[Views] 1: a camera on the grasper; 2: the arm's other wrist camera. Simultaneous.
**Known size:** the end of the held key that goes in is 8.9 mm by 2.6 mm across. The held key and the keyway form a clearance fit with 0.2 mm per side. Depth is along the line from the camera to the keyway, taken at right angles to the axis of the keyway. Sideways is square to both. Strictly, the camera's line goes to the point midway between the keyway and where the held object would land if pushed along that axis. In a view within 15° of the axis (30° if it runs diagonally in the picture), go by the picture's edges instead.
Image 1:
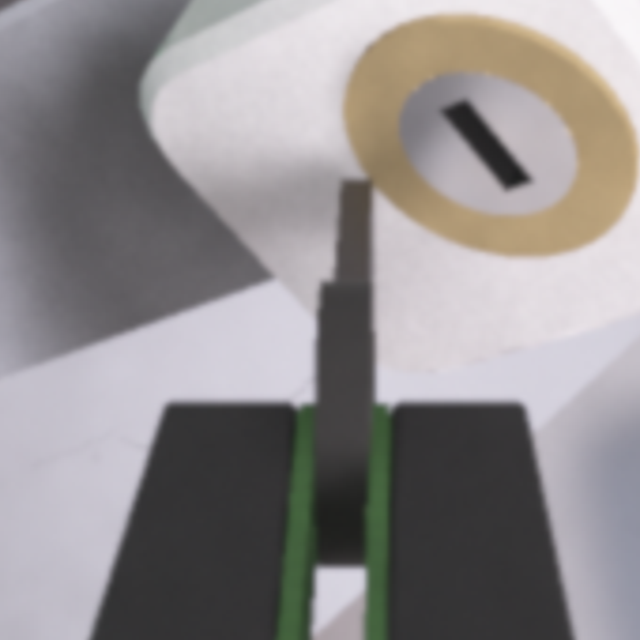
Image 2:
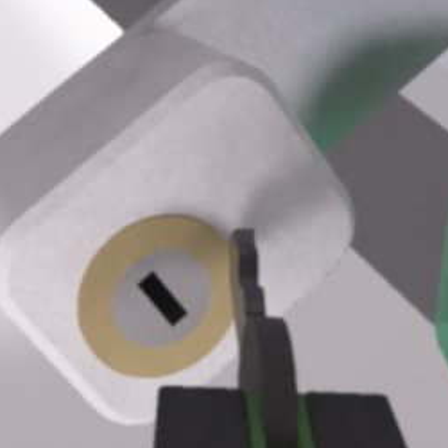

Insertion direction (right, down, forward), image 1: [0.32, -0.67, 0.67]
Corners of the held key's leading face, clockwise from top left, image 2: (231, 232), (249, 233), (247, 248), (229, 247)
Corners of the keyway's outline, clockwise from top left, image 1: (438, 109), (467, 97), (535, 181), (506, 191)
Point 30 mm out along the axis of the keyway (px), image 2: (257, 411)
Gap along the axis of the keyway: 2 mm
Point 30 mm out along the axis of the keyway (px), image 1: (358, 422)
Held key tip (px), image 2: (239, 240)
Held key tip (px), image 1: (358, 208)
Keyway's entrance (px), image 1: (487, 145)
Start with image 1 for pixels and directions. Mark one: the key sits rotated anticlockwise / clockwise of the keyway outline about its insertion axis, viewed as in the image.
clockwise
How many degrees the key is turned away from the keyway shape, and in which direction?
36.4° clockwise
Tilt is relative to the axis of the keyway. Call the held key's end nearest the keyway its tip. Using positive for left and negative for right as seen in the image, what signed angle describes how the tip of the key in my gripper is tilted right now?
12.1°
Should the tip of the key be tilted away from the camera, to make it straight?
No
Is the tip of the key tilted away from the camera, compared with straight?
Yes
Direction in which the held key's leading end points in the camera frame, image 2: [0.01, -0.48, 0.88]
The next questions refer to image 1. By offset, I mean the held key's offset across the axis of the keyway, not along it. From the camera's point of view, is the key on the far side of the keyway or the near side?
The far side
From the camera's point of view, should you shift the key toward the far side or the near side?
The near side
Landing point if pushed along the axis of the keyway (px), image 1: (366, 194)
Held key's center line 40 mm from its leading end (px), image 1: (342, 504)
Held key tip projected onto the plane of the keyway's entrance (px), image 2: (233, 236)
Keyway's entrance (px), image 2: (162, 299)
